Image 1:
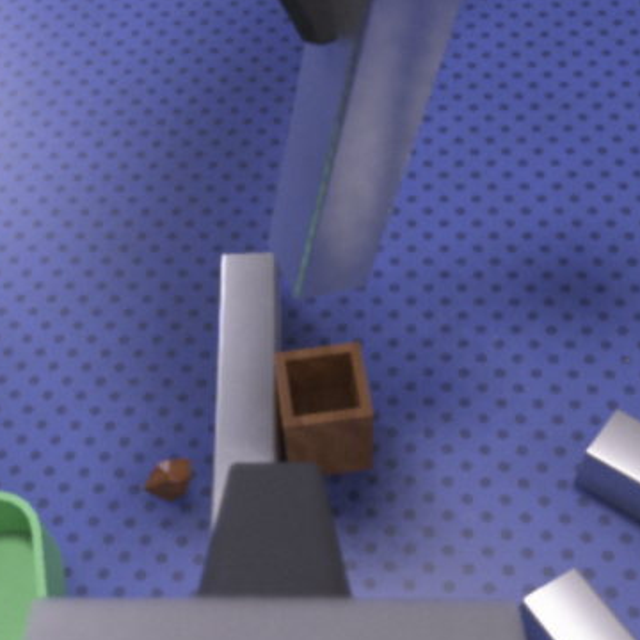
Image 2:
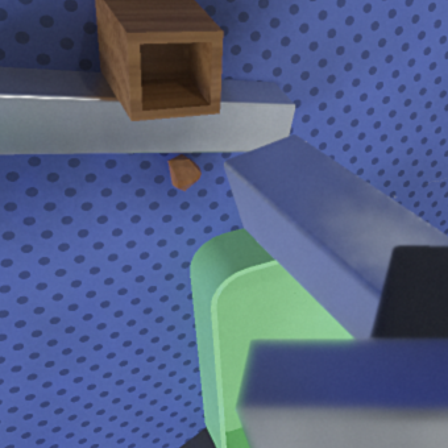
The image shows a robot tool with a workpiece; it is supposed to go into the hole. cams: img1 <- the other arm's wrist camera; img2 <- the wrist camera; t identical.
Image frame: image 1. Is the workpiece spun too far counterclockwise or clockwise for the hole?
Counterclockwise

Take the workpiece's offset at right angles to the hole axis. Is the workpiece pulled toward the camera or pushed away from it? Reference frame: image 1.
pulled

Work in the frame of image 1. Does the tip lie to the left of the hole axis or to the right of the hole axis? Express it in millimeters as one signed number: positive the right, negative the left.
0.5

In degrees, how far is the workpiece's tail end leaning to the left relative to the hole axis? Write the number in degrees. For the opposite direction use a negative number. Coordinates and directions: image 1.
-12

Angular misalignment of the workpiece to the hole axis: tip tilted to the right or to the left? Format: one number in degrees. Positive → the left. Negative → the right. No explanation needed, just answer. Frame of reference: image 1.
12

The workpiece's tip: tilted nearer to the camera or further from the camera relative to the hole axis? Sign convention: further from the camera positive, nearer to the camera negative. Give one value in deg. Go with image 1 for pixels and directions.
-1
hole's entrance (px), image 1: [322, 383]
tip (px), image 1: [317, 262]
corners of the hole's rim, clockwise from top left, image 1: [284, 360], [350, 351], [361, 407], [292, 417]
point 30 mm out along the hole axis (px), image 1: [319, 324]
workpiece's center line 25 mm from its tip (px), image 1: [337, 187]
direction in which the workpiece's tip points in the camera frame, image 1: [-0.13, 0.47, 0.87]
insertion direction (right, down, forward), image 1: [0.08, 0.45, 0.89]
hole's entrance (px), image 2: [177, 76]
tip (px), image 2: [271, 182]
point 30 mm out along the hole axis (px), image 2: [213, 125]
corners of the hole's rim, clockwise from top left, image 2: [139, 43], [212, 41], [210, 105], [142, 110]
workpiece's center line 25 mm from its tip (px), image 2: [317, 221]
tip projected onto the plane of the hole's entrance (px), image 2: [188, 75]
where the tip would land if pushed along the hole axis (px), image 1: [324, 392]
